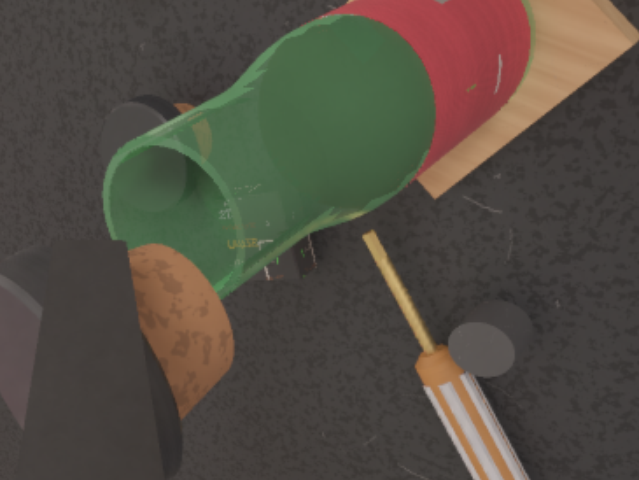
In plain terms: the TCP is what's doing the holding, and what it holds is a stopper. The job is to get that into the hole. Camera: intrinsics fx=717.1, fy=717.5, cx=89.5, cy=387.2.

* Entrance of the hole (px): [169, 226]
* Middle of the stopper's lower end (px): [179, 313]
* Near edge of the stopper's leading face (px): [215, 292]
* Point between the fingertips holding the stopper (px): [90, 338]
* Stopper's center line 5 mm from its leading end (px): [156, 327]
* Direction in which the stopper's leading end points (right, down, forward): [0.79, -0.50, 0.35]
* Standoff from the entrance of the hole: 16.9 mm
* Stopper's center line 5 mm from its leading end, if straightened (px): [160, 327]
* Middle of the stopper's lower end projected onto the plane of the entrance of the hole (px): [237, 269]
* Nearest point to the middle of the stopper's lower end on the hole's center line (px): [108, 264]
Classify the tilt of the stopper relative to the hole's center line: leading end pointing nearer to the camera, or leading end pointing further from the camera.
Nearer
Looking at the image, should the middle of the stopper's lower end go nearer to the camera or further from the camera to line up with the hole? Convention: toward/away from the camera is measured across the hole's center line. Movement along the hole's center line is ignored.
Further
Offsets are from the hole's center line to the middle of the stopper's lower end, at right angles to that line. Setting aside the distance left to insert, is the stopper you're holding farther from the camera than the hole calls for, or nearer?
Nearer
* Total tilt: 11 degrees
